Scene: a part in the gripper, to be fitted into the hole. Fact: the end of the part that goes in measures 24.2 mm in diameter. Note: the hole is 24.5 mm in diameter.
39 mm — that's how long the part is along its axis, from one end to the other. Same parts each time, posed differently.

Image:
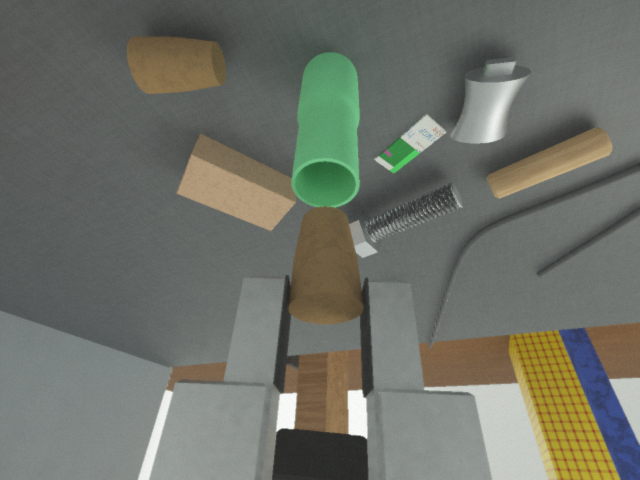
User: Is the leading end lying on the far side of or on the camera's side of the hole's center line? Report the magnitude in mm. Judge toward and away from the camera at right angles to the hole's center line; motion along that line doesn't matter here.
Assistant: Far side, 12 mm

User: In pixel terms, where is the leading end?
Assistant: [325, 221]

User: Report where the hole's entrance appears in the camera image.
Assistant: [325, 185]

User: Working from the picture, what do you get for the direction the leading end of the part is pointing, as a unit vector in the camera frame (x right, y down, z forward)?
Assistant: [0.00, -0.80, 0.60]

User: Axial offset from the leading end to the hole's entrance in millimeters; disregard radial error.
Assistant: 9 mm

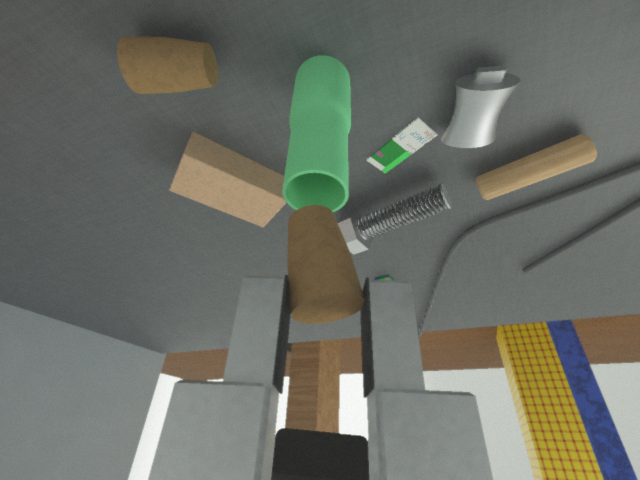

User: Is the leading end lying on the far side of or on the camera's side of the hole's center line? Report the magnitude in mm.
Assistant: Far side, 5 mm

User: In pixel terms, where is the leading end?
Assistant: [311, 220]

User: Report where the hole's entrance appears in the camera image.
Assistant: [315, 194]

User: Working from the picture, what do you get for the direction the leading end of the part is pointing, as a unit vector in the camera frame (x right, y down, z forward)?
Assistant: [-0.17, -0.82, 0.55]

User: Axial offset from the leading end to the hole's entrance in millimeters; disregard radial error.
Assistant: 9 mm

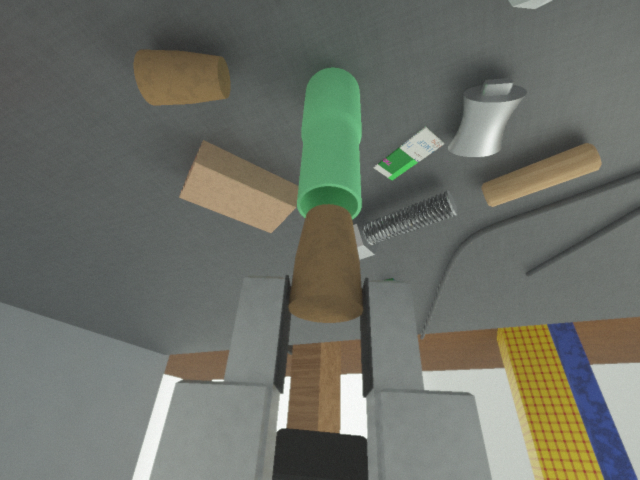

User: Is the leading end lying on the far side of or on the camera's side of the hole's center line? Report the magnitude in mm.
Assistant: 0 mm

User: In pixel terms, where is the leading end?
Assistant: [328, 219]

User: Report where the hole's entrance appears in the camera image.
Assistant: [329, 206]

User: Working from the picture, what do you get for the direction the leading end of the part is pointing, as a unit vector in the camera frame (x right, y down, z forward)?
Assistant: [0.04, -0.83, 0.56]

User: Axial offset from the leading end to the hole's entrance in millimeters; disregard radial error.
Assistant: 7 mm

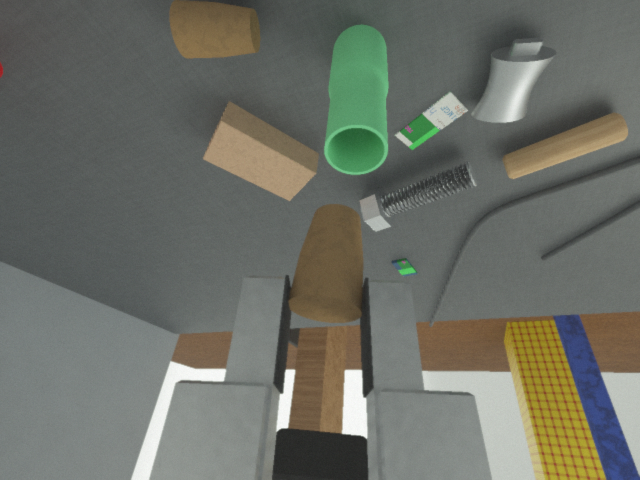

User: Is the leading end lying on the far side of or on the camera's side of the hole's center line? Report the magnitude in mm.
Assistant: Far side, 10 mm

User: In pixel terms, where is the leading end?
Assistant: [337, 218]

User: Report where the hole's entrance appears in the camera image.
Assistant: [355, 151]

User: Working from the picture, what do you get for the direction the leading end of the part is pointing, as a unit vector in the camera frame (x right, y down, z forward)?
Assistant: [0.14, -0.84, 0.53]

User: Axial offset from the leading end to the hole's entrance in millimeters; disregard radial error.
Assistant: 29 mm

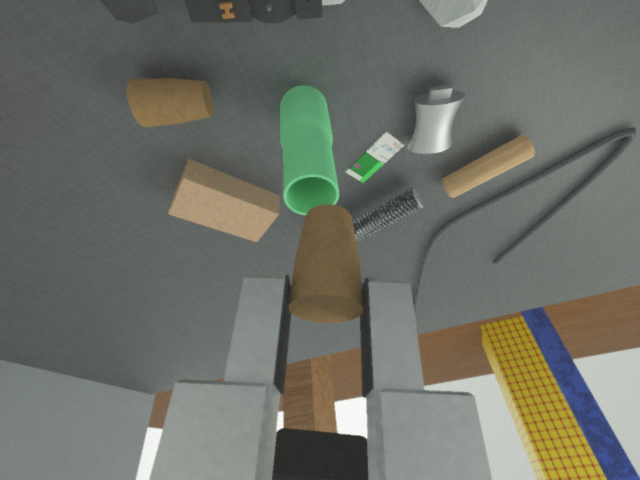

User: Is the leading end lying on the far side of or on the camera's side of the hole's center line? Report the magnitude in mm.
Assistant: Camera's side, 11 mm

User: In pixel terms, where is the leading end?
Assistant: [328, 219]

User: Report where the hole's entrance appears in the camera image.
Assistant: [311, 196]

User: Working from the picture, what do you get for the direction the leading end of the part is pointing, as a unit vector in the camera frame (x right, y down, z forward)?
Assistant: [0.04, -0.83, 0.56]

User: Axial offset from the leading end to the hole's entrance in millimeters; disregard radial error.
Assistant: 26 mm

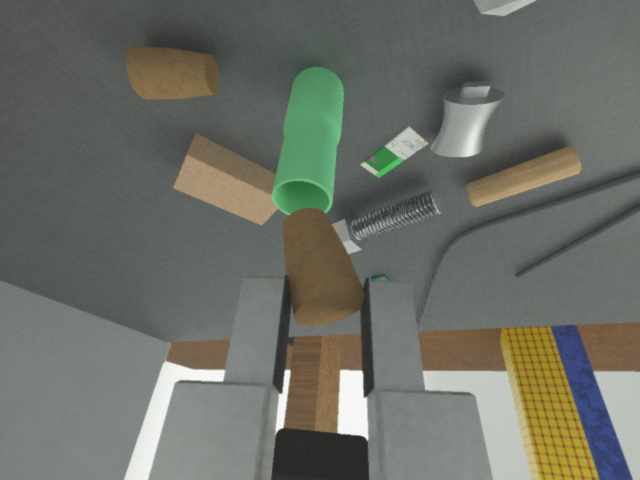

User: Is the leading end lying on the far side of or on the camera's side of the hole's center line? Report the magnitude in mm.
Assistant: Camera's side, 3 mm

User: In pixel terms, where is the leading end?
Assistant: [305, 223]

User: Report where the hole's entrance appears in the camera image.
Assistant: [302, 200]

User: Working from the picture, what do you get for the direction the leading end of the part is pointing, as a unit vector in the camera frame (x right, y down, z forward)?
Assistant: [-0.25, -0.77, 0.58]

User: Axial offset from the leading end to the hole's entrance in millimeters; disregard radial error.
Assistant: 15 mm
